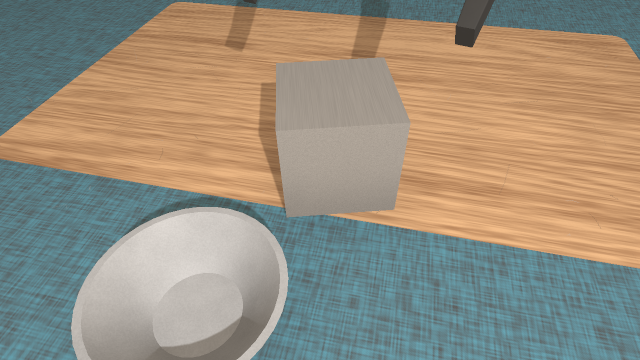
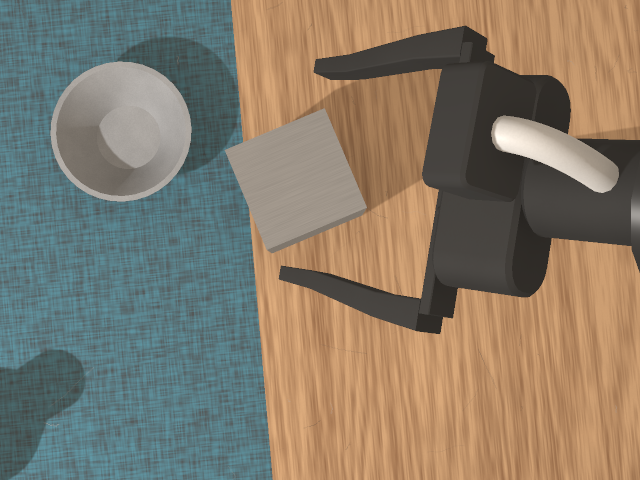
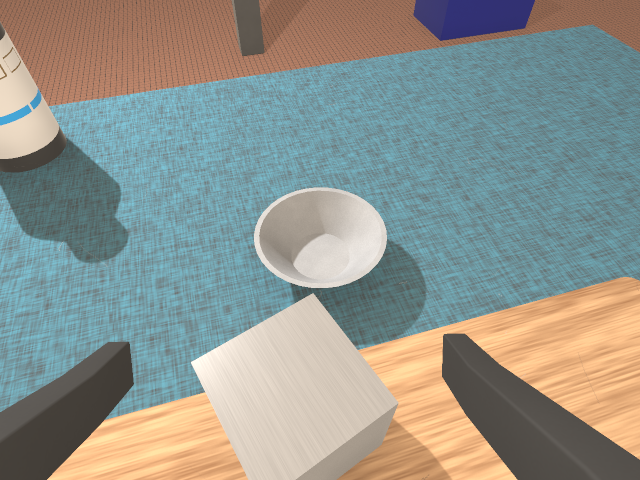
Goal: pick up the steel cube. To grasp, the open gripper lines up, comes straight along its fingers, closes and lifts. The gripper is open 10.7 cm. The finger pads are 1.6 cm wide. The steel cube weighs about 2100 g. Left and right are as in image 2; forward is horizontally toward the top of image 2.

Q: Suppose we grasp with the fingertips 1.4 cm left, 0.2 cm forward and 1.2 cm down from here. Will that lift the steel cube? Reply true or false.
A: false
